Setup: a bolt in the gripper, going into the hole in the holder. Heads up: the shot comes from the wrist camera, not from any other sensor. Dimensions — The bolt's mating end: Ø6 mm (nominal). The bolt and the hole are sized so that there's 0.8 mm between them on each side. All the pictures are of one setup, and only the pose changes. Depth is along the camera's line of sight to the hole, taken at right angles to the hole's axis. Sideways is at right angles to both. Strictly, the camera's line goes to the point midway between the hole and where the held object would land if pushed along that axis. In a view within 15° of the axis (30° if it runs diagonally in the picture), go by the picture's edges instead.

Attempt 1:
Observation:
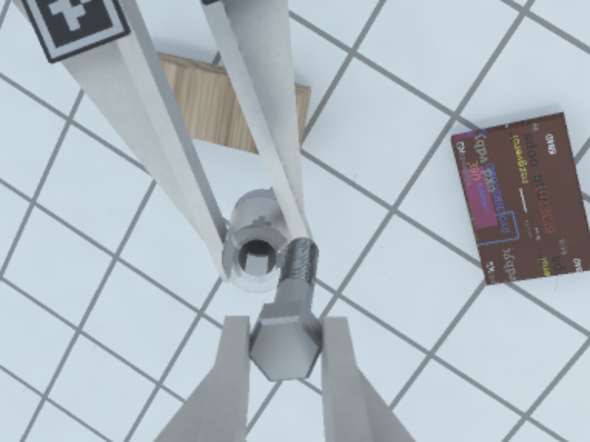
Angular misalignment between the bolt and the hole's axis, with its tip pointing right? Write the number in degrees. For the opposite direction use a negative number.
+5
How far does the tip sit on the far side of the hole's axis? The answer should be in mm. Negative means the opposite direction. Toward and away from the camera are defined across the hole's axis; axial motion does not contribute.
-6.2
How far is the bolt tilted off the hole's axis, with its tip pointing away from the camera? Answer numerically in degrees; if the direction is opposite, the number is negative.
-4
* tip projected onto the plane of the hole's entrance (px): x=301, y=230

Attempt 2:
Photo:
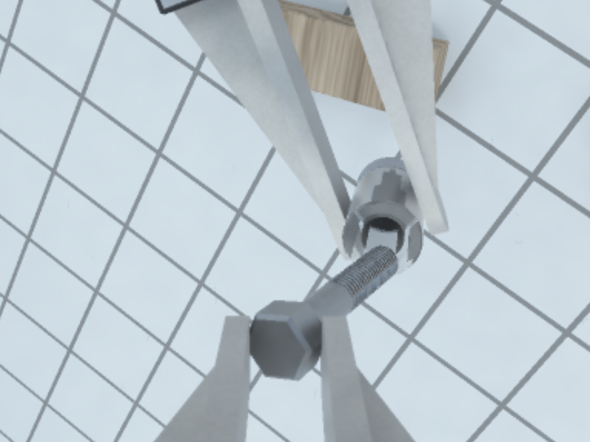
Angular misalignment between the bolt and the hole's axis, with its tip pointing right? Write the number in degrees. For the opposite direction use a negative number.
+20
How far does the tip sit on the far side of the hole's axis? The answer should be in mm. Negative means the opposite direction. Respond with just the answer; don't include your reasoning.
+3.6
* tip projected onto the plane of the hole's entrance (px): x=383, y=259

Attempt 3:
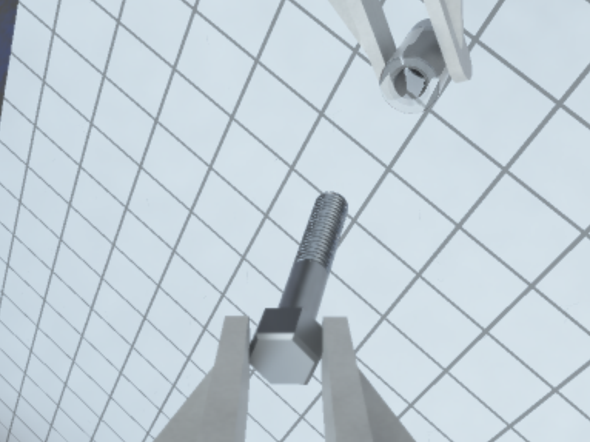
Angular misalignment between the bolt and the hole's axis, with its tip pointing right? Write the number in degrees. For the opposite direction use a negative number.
-8
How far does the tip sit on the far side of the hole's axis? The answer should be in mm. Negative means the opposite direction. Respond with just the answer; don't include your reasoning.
+1.6
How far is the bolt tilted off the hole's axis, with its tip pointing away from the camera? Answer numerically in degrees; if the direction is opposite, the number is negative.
-3
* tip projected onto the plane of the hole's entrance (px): x=402, y=89

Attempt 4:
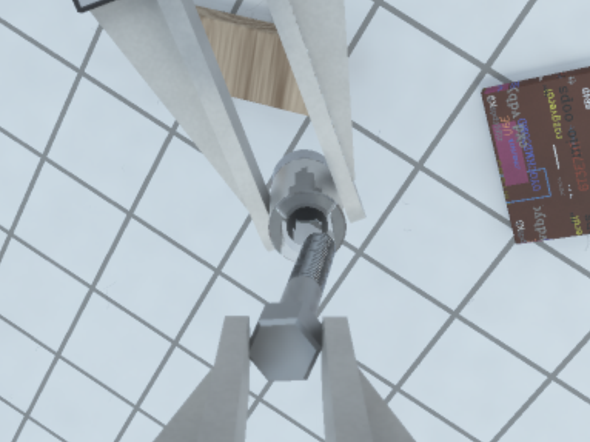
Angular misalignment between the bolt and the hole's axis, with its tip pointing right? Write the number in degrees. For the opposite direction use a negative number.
+10
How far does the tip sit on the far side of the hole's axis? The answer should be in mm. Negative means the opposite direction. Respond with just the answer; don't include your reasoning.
+2.7
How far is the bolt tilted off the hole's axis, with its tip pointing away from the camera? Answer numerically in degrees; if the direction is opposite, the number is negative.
-2
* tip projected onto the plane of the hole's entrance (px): x=319, y=241

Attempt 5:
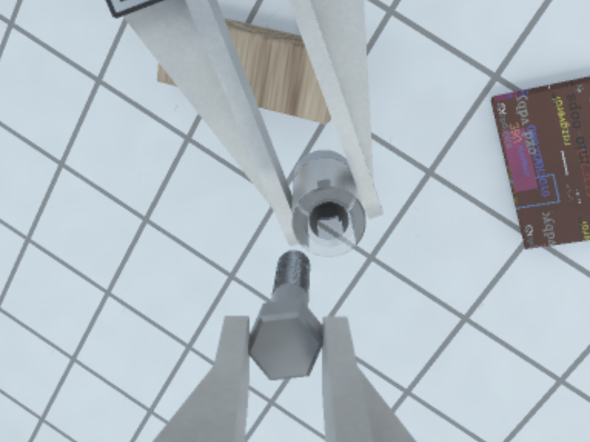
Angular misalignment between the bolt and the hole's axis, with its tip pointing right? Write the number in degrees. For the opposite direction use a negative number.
+2
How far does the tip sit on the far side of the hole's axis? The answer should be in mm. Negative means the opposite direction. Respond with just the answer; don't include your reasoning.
+4.3
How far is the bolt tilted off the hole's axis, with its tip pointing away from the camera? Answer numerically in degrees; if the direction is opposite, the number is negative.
+3
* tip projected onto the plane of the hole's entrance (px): x=293, y=246

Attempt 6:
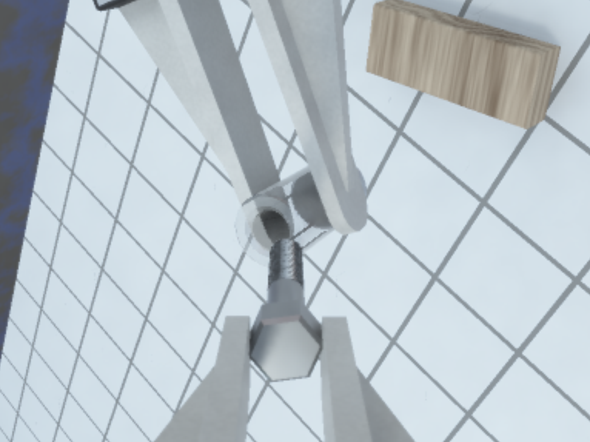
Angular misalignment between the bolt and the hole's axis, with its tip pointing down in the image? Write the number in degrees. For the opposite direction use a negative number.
-15
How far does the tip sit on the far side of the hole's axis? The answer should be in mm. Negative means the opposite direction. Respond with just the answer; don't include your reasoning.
-1.6
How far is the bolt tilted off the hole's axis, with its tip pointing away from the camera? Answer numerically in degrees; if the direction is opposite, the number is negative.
+20
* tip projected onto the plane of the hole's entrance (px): x=290, y=250
